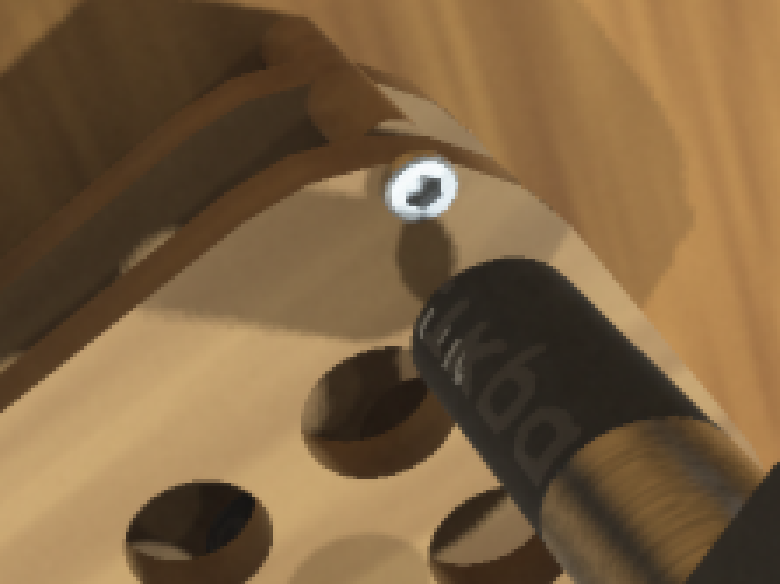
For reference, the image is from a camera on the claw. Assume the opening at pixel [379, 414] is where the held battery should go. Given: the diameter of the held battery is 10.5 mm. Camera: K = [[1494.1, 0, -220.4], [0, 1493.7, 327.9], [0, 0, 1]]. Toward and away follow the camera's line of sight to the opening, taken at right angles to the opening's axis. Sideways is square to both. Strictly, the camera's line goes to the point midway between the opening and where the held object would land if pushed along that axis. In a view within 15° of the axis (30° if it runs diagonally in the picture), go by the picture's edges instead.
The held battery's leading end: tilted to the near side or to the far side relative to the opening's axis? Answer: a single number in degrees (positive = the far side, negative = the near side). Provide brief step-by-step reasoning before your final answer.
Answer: If it were straight, the held battery would be seen about 36° from end-on
It's seen about 38° from end-on
Its back end leans 38 - 36 = 2° to the far side, so its leading end points to the near side
Answer: -2
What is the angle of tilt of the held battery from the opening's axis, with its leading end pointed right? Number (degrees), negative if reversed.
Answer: -1
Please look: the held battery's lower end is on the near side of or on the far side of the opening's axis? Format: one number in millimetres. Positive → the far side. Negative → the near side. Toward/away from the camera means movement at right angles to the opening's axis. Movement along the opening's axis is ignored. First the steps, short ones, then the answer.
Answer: Leading end at (491, 327), opening at (379, 414)
Gap along the axis ≈ 5.9 mm
Pushed straight in, it lands at (457, 286)
Its miss has a component of 69.3 px to the near side
Scale that way ≈ 12.11 px/mm
Offset = 69.3 / 12.11 = 5.7 mm
Answer: -5.7
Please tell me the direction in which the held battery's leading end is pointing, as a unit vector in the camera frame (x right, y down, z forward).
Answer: [0.00, -0.48, 0.88]
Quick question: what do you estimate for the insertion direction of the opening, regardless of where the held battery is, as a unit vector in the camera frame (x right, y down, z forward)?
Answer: [0.02, -0.47, 0.88]
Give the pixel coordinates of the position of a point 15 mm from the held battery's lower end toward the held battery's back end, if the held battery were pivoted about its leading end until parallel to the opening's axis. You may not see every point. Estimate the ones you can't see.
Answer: (599, 456)
